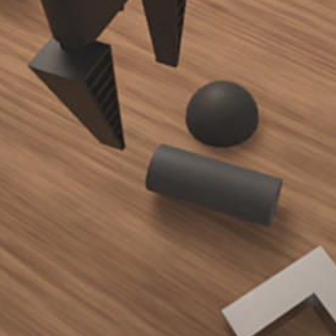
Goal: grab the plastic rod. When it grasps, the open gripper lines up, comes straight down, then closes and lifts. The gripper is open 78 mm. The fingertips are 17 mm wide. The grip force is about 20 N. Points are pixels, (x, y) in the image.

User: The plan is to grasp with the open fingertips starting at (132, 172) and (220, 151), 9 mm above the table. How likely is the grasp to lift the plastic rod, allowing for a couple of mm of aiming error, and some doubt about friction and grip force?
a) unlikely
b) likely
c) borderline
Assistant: a
